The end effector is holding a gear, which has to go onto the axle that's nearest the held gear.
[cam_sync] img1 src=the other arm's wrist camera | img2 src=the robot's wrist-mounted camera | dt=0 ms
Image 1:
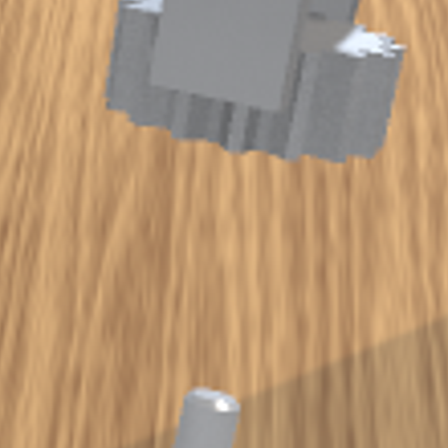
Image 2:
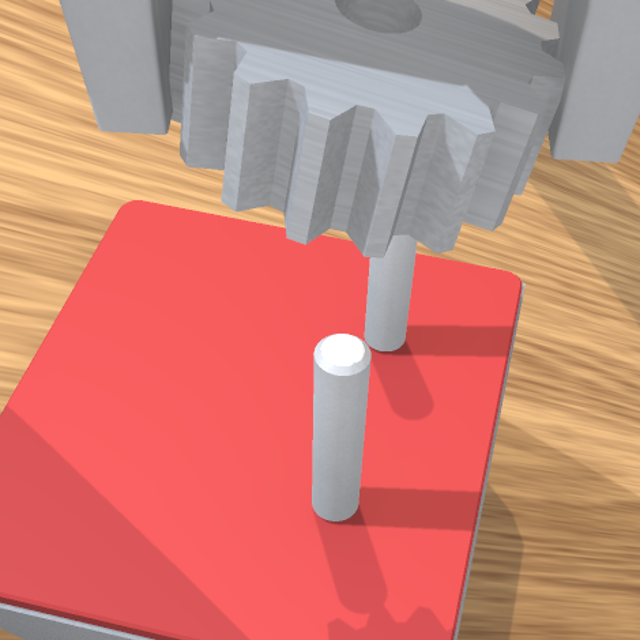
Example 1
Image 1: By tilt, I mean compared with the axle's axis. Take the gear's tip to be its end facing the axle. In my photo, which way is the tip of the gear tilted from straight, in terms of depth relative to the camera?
Away from the camera

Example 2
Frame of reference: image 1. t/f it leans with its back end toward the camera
true

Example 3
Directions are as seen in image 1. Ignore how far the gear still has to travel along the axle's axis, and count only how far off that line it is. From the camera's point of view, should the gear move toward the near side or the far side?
Toward the near side.

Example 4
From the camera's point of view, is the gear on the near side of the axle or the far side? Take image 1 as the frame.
The far side.

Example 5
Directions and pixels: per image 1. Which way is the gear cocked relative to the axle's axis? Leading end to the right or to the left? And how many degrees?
1° right

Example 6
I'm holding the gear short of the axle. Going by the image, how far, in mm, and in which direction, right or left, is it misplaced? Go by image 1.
5 mm, left

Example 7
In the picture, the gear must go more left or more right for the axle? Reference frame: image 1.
More right
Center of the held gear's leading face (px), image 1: (243, 121)
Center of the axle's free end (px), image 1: (213, 395)
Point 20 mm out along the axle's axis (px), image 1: (236, 289)
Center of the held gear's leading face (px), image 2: (351, 130)
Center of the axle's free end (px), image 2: (342, 349)
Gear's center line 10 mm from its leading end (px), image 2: (366, 64)
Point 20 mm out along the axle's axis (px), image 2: (346, 266)
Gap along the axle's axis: 50 mm
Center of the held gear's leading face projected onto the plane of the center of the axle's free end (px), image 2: (340, 371)
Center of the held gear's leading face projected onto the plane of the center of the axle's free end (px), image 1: (186, 388)

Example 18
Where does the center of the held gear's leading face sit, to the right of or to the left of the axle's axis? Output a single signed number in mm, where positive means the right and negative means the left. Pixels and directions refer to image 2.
0
